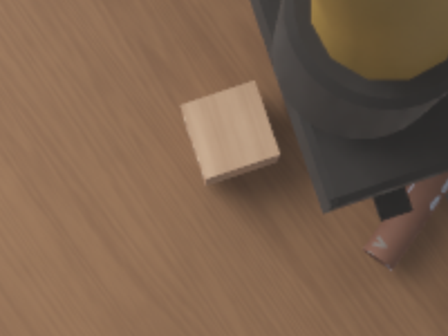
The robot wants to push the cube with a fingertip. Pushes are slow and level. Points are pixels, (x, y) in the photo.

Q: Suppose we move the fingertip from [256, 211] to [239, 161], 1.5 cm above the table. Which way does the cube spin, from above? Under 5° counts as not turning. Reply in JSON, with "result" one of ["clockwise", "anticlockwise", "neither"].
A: {"result": "neither"}
